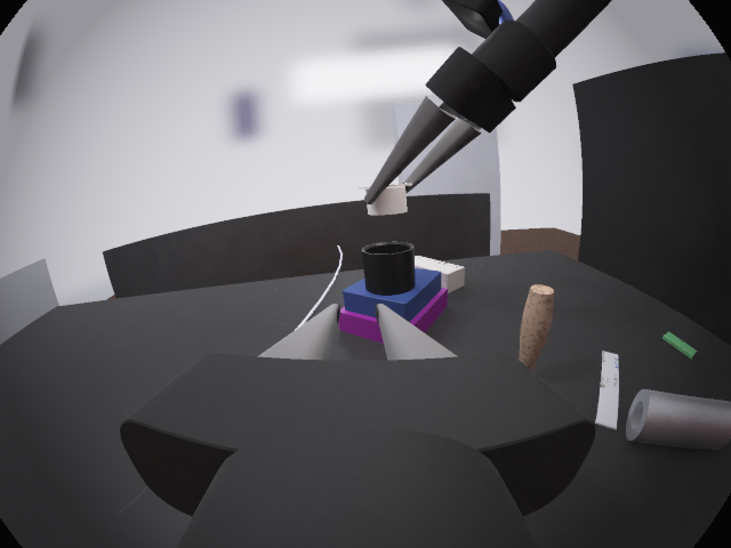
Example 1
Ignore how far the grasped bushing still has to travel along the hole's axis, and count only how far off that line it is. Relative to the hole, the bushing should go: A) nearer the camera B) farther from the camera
A
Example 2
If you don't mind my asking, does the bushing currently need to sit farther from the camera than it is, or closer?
closer
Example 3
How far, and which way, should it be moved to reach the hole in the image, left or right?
2.5 mm left
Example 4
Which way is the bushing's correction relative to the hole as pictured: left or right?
Left
